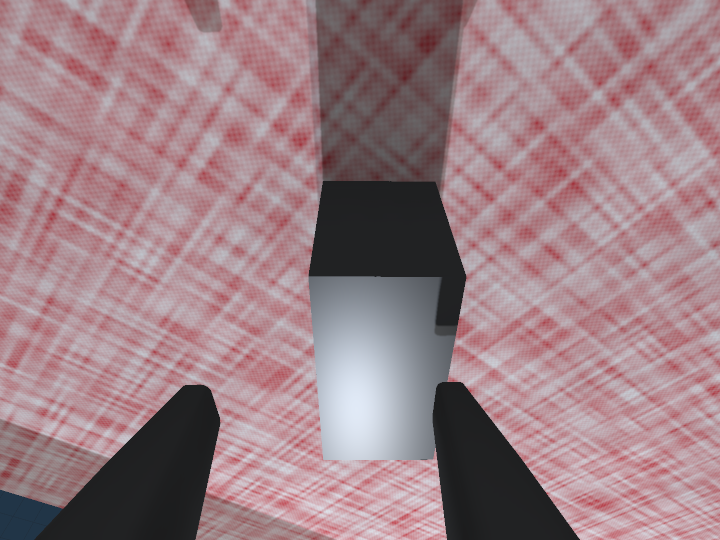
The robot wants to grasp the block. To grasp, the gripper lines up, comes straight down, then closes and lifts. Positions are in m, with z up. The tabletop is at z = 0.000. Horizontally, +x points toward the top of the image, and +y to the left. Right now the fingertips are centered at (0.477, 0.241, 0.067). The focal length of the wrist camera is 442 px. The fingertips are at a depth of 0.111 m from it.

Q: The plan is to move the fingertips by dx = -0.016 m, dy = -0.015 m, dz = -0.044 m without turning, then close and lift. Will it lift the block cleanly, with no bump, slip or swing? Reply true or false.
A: true

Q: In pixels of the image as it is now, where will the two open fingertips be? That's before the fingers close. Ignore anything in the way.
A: (298, 328) and (453, 326)

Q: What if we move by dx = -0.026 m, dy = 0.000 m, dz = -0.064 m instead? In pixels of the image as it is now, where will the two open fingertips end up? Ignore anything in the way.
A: (269, 312) and (405, 311)

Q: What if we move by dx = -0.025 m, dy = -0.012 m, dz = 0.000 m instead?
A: (273, 460) and (466, 458)

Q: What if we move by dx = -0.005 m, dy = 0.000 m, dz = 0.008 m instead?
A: (210, 445) and (436, 442)

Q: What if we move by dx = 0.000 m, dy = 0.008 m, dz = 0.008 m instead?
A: (173, 431) and (405, 428)

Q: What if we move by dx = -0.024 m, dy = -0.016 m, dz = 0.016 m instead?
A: (279, 516) and (495, 514)

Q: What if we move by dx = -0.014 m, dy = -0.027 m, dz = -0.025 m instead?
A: (330, 366) and (504, 364)

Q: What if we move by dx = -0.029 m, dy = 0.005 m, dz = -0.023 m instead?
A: (236, 401) and (402, 399)
